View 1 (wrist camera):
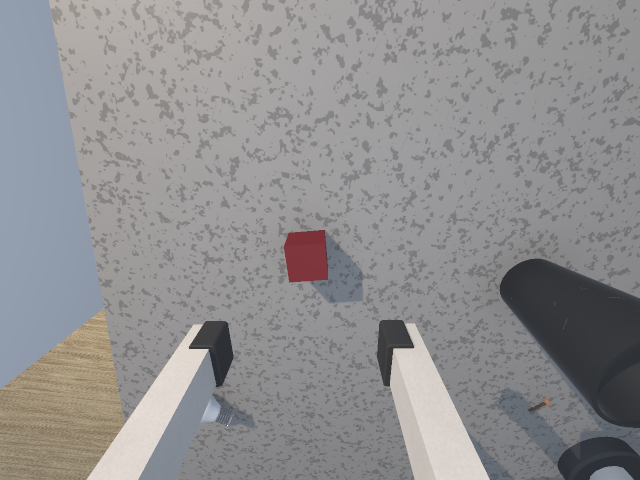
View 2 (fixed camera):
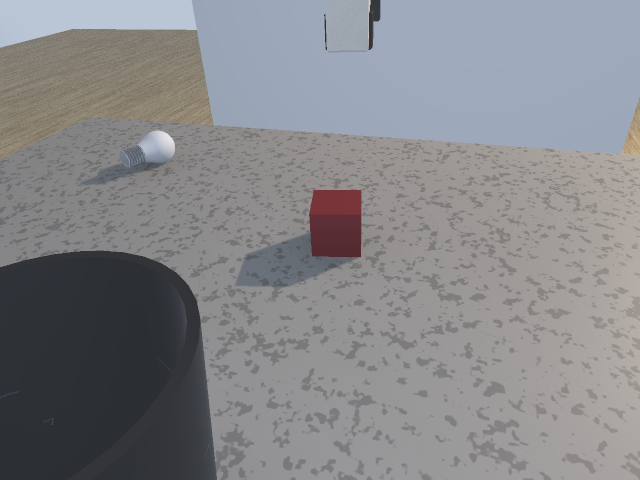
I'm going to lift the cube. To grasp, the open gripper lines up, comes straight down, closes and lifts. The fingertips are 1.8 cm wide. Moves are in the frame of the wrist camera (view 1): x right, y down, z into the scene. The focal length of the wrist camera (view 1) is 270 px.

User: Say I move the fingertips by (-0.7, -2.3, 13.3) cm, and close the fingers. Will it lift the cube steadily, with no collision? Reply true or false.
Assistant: true

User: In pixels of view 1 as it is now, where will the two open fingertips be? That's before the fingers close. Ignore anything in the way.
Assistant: (270, 262) and (339, 261)
